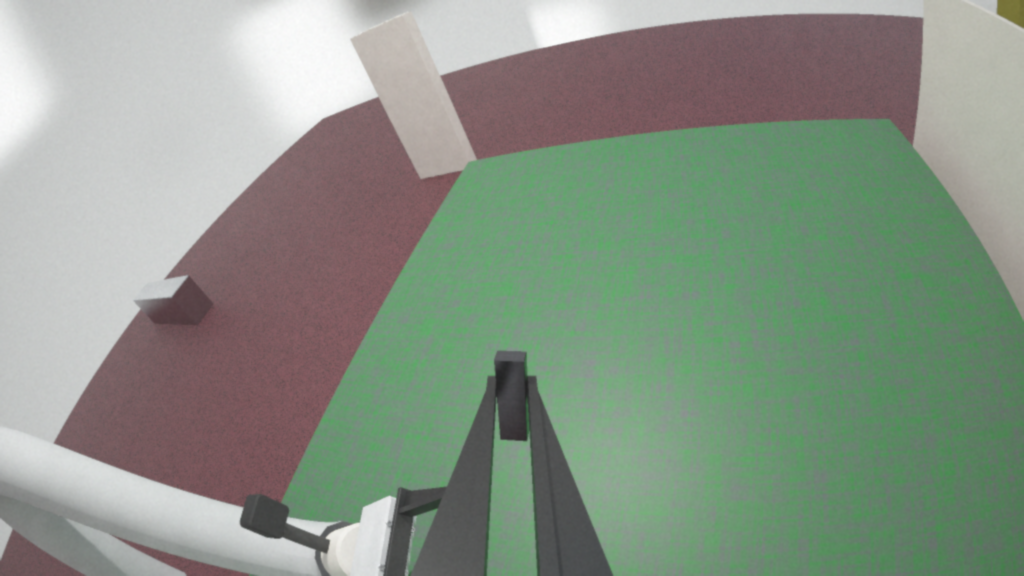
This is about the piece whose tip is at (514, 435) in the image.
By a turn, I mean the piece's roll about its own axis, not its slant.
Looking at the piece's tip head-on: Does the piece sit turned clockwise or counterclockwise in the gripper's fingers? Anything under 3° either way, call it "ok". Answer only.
Counterclockwise

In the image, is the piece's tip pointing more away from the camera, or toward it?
Away
